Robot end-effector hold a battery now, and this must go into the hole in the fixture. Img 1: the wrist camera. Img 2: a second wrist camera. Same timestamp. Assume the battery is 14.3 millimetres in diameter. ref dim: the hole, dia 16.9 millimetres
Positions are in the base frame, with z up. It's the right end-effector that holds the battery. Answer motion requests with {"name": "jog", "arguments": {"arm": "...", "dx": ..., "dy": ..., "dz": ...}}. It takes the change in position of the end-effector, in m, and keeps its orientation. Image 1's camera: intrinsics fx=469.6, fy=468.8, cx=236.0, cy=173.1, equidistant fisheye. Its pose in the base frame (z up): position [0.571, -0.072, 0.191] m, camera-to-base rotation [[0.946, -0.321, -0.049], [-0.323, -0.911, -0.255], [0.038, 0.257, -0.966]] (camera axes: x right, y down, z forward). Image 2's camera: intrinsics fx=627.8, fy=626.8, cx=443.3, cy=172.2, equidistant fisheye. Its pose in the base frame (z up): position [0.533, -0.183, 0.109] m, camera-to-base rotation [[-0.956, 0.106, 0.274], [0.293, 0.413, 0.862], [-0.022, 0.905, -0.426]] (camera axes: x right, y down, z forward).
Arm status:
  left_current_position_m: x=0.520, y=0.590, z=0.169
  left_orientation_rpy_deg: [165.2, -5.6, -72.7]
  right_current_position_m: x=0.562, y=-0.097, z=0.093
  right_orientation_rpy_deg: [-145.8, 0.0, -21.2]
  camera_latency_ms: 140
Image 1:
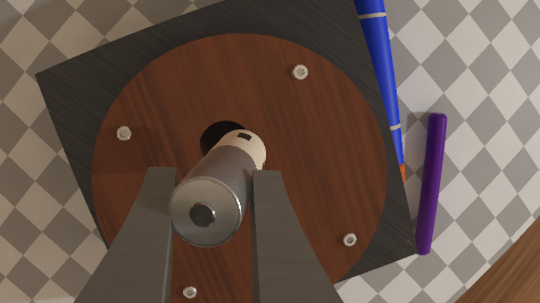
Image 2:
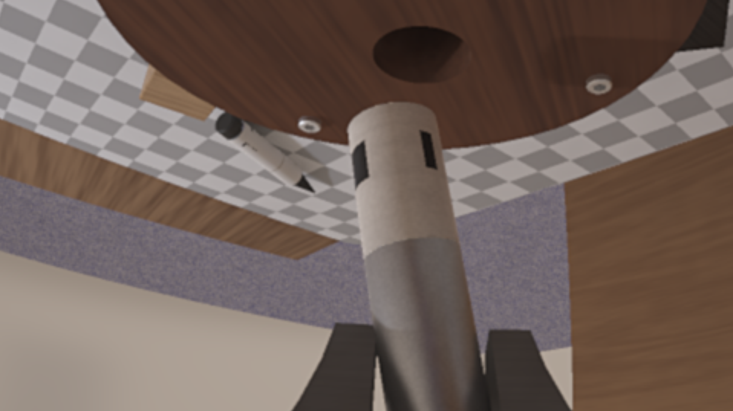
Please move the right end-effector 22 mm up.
{"name": "jog", "arguments": {"arm": "right", "dx": 0.000, "dy": 0.000, "dz": 0.022}}
